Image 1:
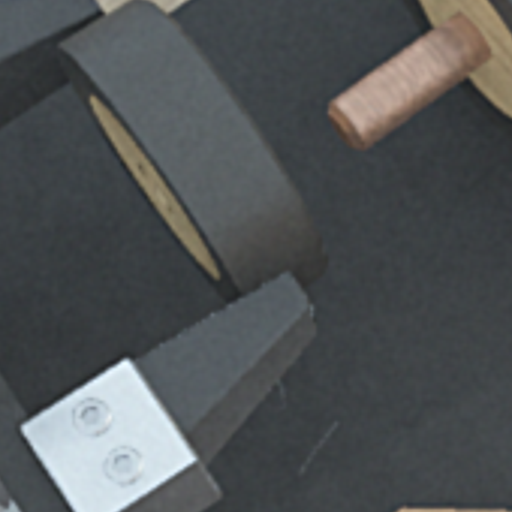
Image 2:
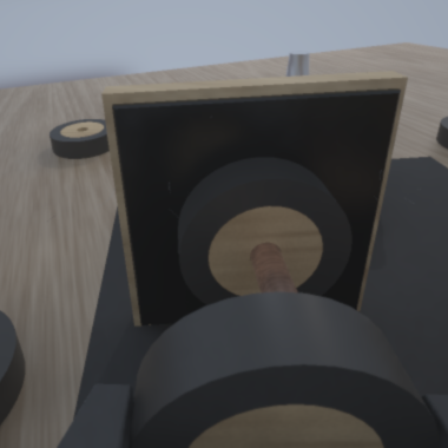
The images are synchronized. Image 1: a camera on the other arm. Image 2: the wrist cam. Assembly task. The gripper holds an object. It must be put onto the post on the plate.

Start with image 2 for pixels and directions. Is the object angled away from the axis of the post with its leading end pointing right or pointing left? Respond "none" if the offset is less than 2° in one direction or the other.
none
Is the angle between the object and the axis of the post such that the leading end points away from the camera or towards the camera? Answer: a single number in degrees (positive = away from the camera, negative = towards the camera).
1
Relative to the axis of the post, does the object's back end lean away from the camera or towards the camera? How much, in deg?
Towards, 1°
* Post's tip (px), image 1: (340, 131)
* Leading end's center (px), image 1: (234, 136)
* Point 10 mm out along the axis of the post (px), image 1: (287, 169)
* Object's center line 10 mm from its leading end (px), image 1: (178, 173)
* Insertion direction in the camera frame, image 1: [0.77, -0.60, 0.22]
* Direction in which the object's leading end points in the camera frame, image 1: [0.79, -0.57, 0.23]
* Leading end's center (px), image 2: (263, 386)
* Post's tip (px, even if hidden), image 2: (291, 329)
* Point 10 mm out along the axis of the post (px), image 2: (306, 370)
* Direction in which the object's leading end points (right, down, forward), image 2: [-0.01, -0.42, 0.91]
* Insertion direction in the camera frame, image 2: [-0.04, -0.43, 0.90]
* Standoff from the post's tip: 13 mm
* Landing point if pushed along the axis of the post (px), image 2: (250, 331)
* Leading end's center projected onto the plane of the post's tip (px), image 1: (303, 87)
